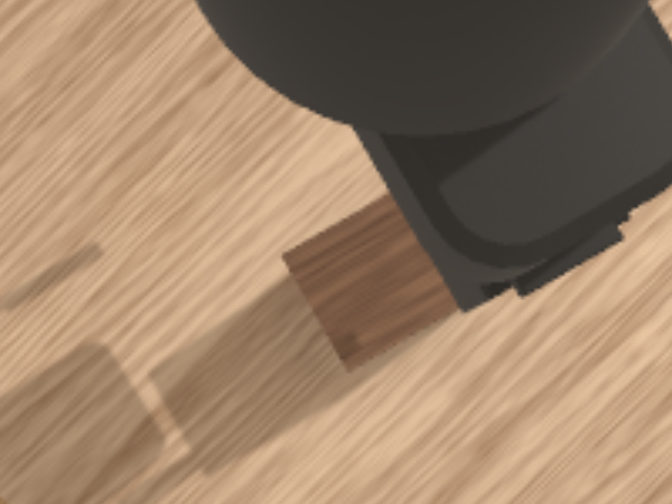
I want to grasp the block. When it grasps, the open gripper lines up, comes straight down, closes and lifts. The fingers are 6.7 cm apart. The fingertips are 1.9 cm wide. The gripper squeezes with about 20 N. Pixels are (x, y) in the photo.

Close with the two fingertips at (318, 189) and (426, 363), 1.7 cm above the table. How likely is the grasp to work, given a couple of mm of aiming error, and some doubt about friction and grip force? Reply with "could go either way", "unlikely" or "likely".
likely
